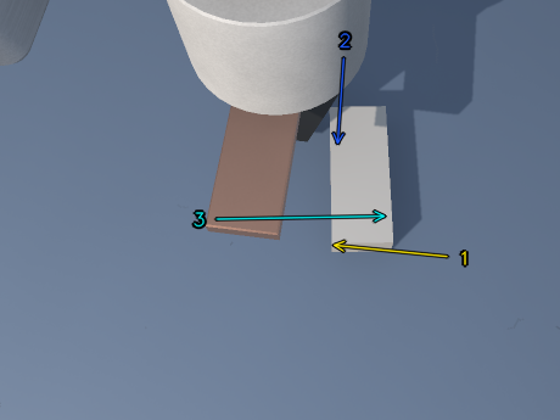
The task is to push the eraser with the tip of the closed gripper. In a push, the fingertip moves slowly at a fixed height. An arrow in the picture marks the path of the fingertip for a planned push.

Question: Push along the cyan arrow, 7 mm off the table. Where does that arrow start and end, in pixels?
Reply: From (216, 219) to (384, 216)

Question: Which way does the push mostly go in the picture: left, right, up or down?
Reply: right

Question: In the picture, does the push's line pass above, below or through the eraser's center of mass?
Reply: Below it

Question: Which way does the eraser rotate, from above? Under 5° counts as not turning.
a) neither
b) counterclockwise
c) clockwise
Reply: b
